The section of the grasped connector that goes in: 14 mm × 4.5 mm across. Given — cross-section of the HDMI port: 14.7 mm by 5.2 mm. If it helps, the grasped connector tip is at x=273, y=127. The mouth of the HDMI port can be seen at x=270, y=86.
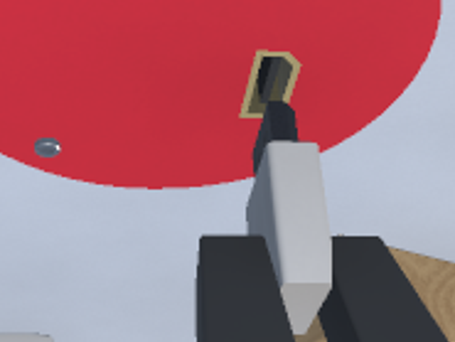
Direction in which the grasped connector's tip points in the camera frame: [-0.01, -0.86, 0.50]
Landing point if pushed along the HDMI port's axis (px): x=269, y=92

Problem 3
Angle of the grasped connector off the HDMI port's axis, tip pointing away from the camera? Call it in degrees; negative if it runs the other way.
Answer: 0
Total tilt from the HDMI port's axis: 0°
